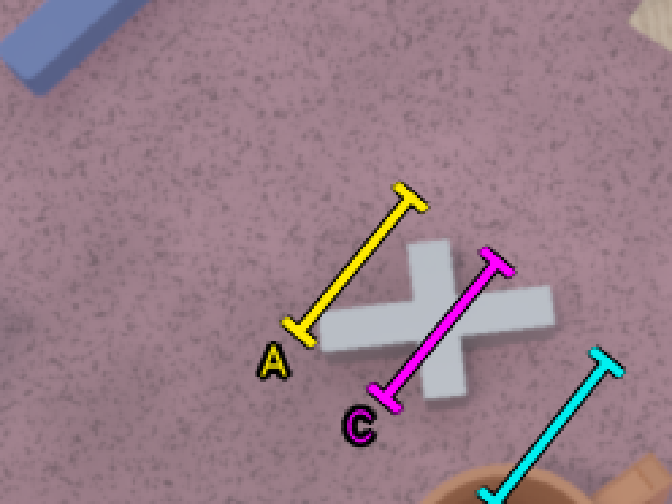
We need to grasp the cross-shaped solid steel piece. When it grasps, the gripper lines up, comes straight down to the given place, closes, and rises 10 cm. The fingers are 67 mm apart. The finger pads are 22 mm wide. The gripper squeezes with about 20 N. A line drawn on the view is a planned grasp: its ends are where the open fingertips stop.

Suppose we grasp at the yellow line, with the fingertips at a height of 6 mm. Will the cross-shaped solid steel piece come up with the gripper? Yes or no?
No
